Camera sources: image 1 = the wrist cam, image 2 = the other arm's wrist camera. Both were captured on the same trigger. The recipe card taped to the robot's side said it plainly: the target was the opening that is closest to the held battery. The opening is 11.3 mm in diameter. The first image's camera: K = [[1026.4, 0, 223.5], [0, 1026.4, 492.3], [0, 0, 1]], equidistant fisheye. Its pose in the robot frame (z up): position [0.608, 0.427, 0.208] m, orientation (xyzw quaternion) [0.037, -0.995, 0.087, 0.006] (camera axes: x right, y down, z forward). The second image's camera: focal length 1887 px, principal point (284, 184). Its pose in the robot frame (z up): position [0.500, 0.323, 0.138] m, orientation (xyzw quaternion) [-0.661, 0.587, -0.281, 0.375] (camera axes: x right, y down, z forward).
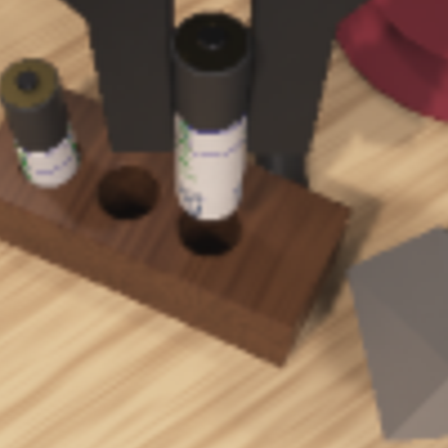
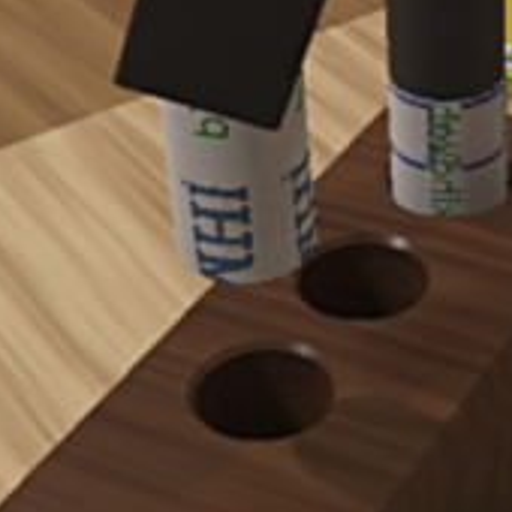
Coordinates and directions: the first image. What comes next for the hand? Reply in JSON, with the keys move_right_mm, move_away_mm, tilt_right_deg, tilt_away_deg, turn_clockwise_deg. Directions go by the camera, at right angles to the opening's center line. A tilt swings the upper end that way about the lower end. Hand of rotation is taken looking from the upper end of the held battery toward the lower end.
{"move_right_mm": 0.1, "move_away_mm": 0.3, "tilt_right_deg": 0, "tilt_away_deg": 0, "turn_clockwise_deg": 0}
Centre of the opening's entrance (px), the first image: (209, 226)
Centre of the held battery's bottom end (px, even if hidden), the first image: (209, 192)
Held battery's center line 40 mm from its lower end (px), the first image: (211, 58)
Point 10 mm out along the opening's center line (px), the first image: (210, 201)
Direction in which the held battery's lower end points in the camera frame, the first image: [-0.02, 0.17, 0.98]
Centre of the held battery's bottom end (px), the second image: (247, 245)
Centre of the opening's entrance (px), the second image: (264, 388)
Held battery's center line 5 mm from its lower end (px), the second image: (241, 191)
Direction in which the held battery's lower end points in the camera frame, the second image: [0.07, 0.82, 0.56]
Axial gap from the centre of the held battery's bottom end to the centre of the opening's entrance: 14.1 mm
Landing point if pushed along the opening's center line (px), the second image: (261, 387)
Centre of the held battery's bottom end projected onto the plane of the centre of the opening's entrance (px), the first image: (209, 227)
